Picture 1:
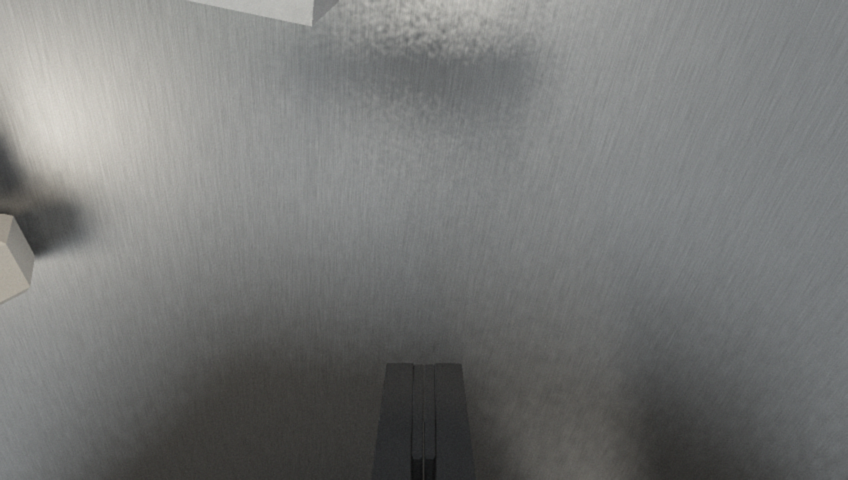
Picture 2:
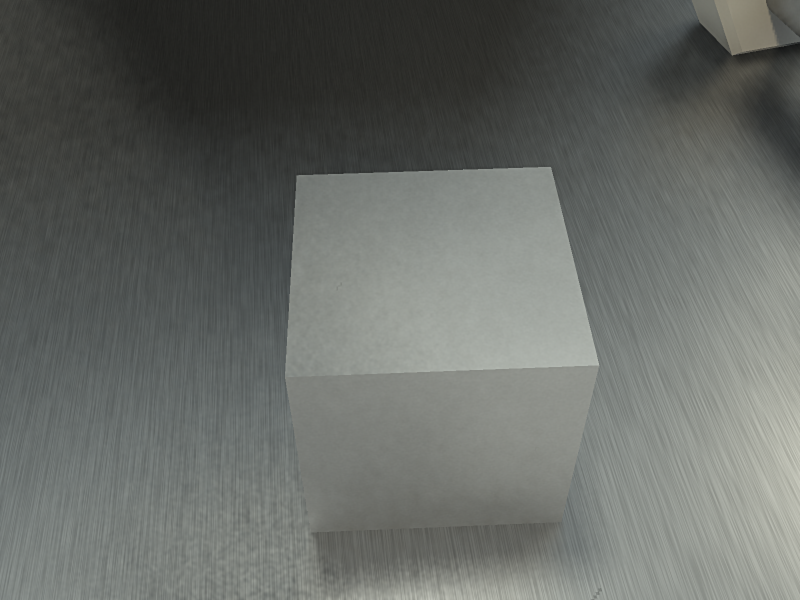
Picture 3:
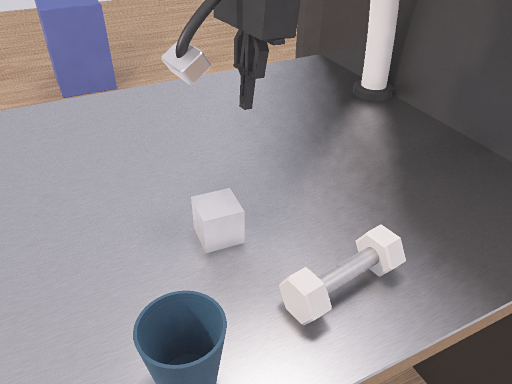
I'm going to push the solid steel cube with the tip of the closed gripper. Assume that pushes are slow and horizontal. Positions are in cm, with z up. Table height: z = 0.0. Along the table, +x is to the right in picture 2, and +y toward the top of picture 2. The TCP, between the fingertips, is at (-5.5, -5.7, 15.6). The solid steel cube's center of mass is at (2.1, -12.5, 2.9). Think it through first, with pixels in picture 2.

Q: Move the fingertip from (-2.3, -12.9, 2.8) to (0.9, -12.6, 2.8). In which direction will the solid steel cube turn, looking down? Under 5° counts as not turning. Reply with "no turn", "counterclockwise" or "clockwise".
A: Center of mass: (430, 350)
Path: (232, 366) to (374, 356)
The line of the push goes through the center of mass.
That leaves almost no lever to turn it.
Answer: no turn
